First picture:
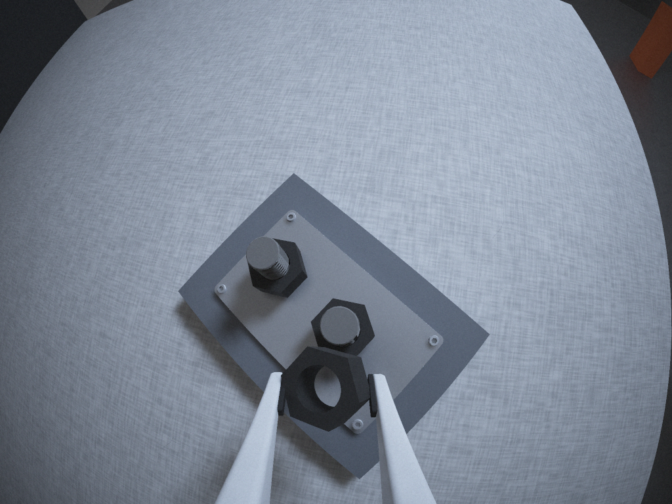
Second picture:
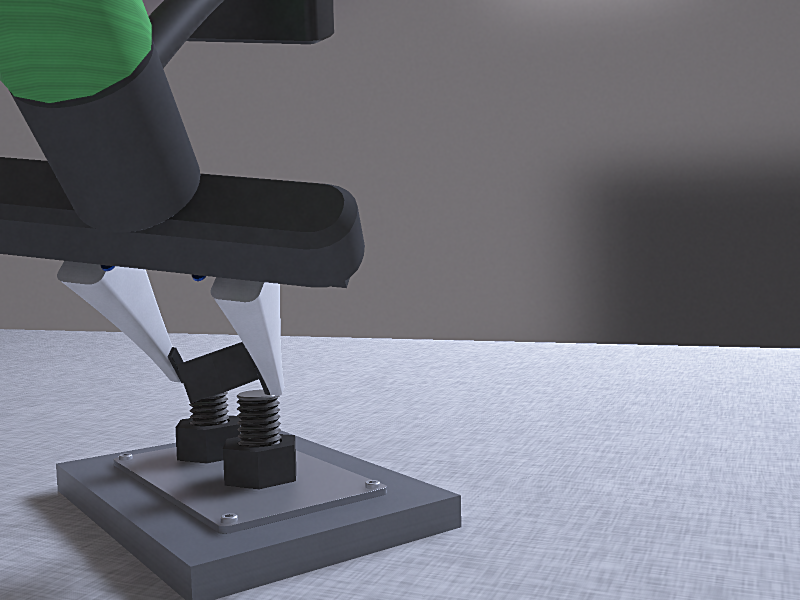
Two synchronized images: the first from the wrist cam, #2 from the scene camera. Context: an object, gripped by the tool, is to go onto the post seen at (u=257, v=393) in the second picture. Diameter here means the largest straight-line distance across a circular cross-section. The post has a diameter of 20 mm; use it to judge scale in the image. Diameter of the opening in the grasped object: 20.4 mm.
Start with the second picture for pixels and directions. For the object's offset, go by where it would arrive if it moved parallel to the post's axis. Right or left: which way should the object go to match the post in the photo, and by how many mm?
Right, 11.9 mm
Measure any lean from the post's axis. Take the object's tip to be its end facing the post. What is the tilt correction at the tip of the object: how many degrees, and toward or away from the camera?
7° away from the camera
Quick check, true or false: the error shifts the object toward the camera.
True
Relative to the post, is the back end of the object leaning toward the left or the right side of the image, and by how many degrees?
Toward the left side, 17 degrees
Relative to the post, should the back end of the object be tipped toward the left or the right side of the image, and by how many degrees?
Toward the right side, 17 degrees
